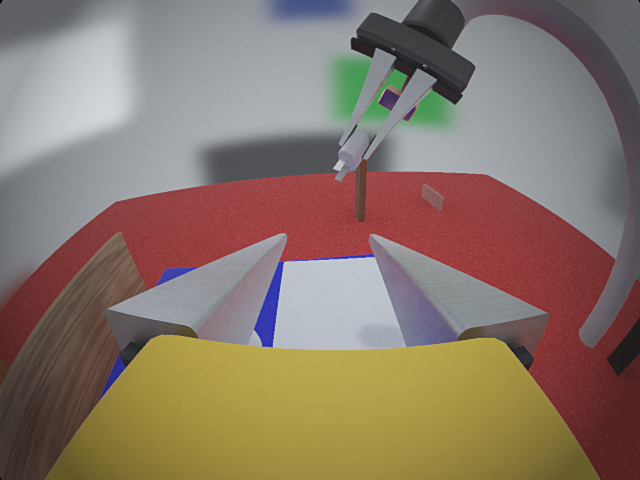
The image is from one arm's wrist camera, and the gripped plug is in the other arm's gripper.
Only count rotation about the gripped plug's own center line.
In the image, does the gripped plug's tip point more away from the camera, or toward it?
Toward
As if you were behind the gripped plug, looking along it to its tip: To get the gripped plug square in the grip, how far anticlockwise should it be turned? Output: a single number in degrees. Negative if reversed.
+19
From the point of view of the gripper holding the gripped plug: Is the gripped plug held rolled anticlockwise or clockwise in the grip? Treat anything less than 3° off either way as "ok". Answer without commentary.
Clockwise
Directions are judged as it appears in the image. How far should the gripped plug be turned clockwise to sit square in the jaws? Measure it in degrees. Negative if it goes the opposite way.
+19
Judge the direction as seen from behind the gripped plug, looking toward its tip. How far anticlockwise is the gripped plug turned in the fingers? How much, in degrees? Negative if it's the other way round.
-19
